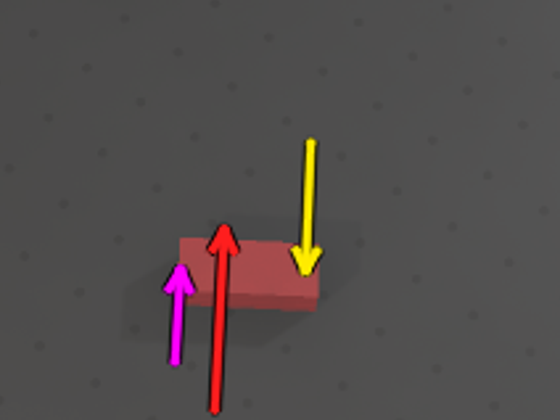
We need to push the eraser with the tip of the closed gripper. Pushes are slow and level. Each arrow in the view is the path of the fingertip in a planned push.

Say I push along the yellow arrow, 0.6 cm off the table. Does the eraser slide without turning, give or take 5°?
No.
